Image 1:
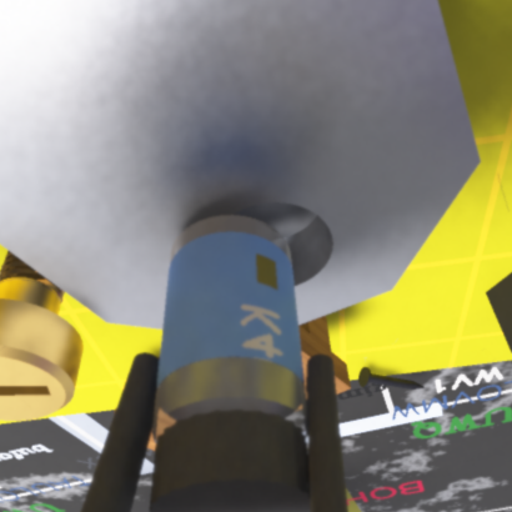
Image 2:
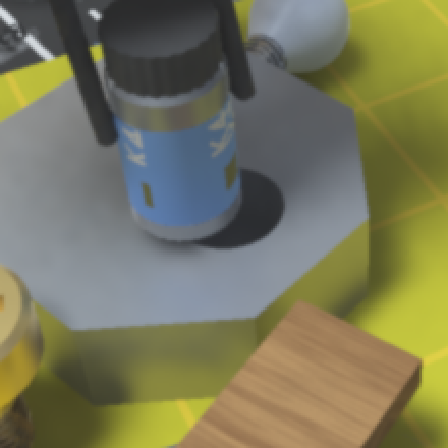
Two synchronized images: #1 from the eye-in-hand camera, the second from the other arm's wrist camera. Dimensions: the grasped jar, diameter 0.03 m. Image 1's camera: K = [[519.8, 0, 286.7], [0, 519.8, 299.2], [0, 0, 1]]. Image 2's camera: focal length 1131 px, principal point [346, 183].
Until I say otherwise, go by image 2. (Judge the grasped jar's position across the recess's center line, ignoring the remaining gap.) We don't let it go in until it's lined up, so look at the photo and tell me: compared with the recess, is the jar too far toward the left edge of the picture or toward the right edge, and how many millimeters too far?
Toward the left edge, 11.0 mm

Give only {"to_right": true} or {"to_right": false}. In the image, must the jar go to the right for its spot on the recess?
{"to_right": true}

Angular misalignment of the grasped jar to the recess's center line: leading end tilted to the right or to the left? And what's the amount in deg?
0°

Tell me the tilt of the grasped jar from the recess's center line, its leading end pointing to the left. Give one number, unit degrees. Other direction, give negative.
0
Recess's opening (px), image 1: [273, 250]
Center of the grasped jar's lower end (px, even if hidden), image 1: [231, 255]
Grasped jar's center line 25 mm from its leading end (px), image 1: [231, 334]
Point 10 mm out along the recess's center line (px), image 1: [275, 278]
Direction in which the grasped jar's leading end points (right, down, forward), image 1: [-0.07, -0.77, 0.64]
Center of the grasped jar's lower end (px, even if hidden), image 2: [187, 205]
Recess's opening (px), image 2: [228, 207]
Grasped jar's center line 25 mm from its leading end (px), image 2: [176, 138]
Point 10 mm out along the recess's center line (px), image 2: [225, 181]
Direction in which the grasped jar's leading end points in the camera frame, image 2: [0.01, 0.70, 0.71]
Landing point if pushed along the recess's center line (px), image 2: [188, 212]
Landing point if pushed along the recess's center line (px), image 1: [231, 246]

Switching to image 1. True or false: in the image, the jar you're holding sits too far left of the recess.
True

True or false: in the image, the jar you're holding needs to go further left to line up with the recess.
False
